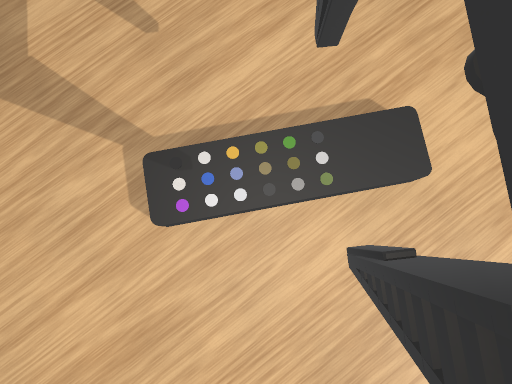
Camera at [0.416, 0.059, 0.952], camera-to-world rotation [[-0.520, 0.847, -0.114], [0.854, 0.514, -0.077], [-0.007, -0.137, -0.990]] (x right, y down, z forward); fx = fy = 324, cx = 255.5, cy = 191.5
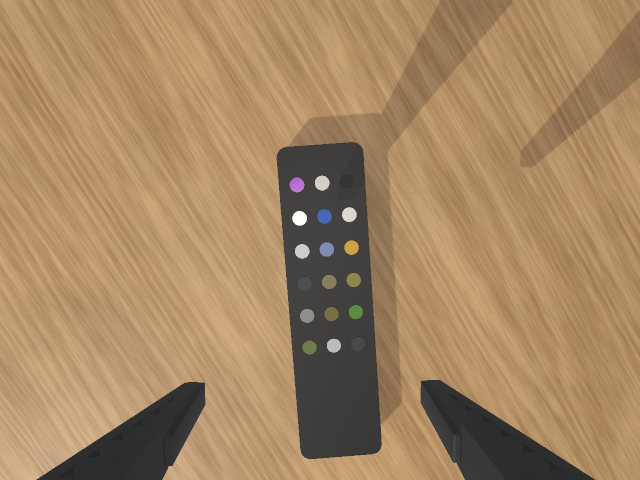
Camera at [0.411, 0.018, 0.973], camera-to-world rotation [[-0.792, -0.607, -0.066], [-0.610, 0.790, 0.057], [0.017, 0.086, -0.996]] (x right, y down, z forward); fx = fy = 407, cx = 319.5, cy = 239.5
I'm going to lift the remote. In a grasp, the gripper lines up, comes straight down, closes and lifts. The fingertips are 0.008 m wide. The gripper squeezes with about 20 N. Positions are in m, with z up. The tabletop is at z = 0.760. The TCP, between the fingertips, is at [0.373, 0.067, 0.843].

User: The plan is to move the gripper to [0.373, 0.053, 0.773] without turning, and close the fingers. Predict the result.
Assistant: It's held firmly, and lifts cleanly.

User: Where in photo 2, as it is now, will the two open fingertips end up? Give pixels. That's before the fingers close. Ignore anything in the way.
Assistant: [259, 307] and [400, 306]

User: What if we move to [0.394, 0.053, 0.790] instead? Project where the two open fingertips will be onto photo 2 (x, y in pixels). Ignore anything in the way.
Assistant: [215, 289] and [372, 288]

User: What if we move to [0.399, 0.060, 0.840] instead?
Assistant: [156, 328] and [369, 327]

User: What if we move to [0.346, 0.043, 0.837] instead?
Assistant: [312, 378] and [517, 376]

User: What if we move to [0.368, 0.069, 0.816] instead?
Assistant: [229, 373] and [407, 372]

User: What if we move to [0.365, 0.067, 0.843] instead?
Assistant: [224, 407] and [438, 405]

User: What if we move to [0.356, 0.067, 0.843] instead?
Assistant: [246, 423] and [459, 420]

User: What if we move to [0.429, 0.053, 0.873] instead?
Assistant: [23, 274] and [312, 273]

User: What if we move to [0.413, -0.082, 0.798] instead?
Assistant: [369, 7] and [540, 9]
